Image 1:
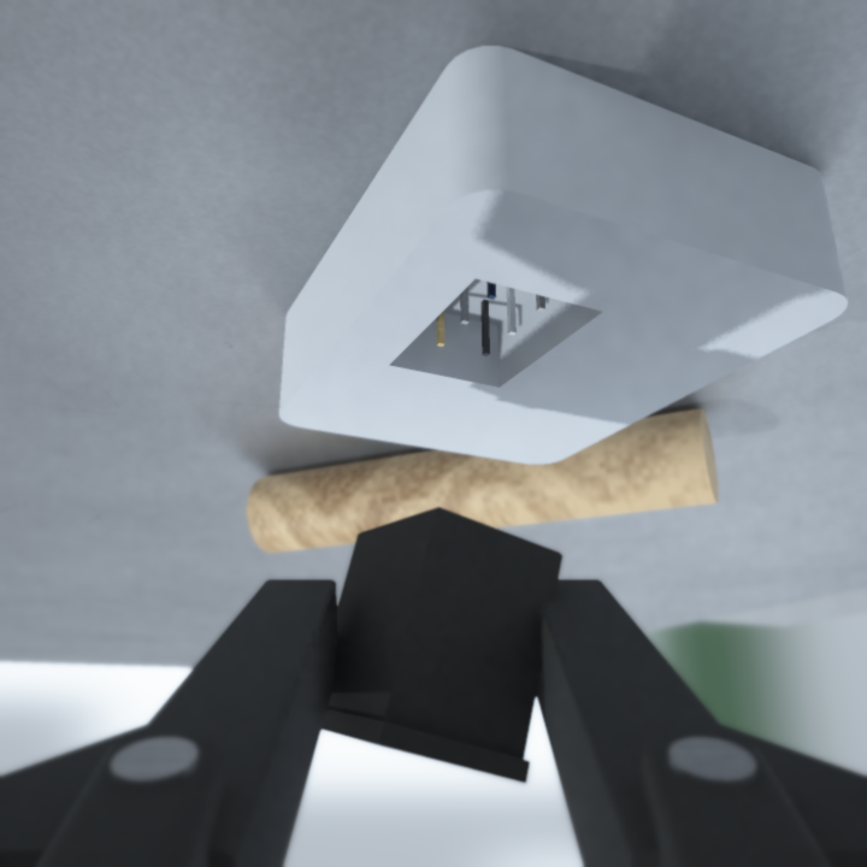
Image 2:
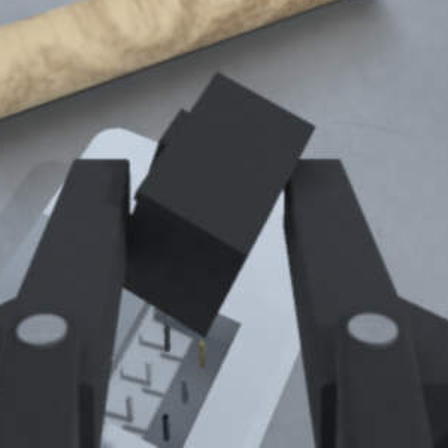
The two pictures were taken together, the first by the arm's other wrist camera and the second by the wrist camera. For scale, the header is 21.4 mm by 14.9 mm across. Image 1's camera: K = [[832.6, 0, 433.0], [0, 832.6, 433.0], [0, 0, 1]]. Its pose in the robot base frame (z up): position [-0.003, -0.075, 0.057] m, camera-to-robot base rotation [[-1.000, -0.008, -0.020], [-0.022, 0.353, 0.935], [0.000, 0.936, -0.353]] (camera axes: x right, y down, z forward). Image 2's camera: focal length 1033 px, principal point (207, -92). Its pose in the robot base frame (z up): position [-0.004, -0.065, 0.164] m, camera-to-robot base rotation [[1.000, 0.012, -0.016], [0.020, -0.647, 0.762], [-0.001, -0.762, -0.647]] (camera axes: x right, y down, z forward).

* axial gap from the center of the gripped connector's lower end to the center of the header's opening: 21 mm
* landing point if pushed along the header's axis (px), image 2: (193, 326)
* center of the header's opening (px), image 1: (489, 340)
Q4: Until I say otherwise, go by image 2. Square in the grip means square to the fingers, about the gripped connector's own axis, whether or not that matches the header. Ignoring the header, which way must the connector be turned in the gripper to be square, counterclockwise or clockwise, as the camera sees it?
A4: It must be turned counterclockwise in the gripper.
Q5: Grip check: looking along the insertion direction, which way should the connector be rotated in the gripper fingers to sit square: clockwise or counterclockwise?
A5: Counterclockwise
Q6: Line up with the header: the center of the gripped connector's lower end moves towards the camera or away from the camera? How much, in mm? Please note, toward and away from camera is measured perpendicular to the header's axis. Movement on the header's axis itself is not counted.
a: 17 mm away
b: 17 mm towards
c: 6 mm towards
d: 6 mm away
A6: c
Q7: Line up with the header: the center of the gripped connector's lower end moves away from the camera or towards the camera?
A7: towards
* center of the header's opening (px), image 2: (165, 365)
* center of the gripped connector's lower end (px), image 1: (453, 541)
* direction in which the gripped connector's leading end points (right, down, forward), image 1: [0.24, -0.91, 0.35]
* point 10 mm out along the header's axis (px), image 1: (491, 424)
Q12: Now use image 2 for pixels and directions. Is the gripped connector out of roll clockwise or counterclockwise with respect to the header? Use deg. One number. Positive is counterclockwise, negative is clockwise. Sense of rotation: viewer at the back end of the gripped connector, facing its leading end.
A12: -1
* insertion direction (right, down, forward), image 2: [0.00, 0.76, 0.65]
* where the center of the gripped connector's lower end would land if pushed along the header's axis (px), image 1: (451, 363)
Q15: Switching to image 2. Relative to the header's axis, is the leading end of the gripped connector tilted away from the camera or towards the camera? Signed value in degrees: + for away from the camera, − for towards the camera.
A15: +1
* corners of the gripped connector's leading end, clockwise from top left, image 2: (180, 170), (267, 220), (204, 339), (108, 280)
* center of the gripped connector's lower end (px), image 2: (191, 249)
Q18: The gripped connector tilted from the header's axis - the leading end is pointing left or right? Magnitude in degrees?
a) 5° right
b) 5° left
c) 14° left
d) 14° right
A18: c
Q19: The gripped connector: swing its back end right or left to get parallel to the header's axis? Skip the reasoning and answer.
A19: left
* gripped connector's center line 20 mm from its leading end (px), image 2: (227, 164)
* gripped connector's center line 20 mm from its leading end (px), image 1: (407, 732)
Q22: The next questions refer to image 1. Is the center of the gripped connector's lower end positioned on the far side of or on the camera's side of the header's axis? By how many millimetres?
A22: far side, 6 mm
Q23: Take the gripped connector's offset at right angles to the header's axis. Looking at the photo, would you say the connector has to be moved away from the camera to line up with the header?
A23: No
